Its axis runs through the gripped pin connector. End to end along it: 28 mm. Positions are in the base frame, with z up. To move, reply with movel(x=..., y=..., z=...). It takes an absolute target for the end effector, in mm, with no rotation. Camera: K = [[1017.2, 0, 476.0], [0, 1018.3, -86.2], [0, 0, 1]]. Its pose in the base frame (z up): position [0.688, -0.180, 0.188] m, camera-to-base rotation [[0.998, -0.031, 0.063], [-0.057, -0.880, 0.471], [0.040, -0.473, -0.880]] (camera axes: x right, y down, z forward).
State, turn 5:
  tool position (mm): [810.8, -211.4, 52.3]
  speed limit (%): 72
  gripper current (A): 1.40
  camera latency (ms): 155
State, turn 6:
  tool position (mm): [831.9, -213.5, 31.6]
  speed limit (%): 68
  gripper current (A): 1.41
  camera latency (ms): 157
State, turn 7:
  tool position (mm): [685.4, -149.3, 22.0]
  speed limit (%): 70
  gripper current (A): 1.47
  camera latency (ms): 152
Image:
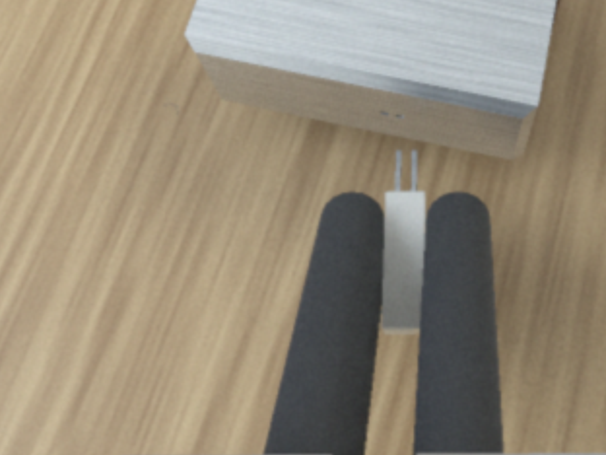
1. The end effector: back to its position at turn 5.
movel(x=810.8, y=-211.4, z=52.3)
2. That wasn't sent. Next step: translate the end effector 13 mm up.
movel(x=685.4, y=-149.3, z=35.0)
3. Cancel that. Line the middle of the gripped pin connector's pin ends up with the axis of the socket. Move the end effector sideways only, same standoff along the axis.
movel(x=682.2, y=-148.5, z=26.4)
